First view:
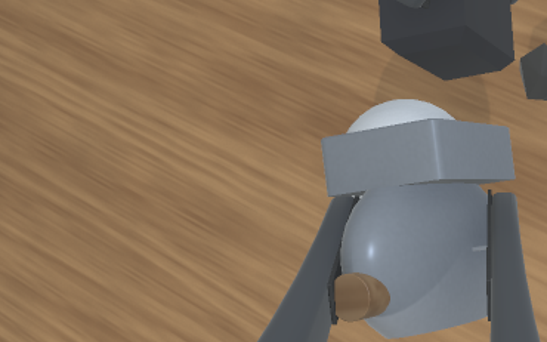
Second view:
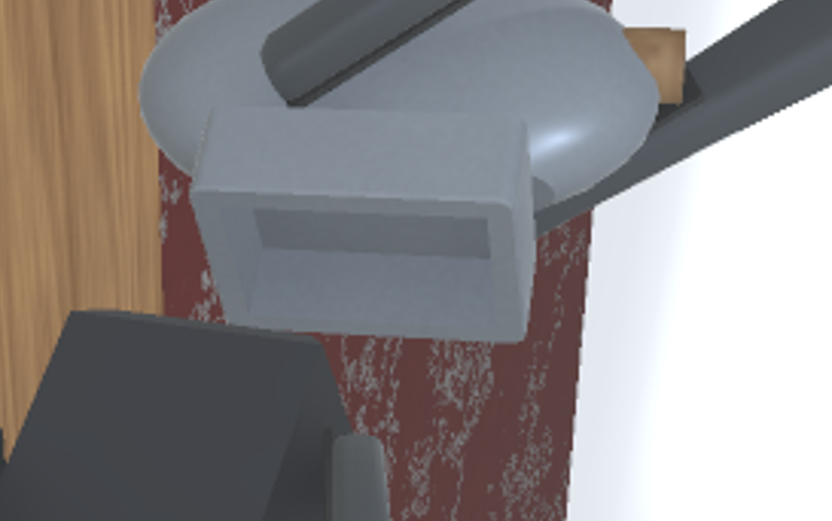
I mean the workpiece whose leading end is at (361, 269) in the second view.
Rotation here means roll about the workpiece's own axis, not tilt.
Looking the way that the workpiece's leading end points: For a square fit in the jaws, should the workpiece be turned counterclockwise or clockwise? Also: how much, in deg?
24.3° clockwise

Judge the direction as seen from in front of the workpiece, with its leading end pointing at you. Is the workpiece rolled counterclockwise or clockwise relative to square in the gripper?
clockwise

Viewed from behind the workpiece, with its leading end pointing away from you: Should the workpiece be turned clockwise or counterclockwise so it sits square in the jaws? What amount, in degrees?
24.3° clockwise
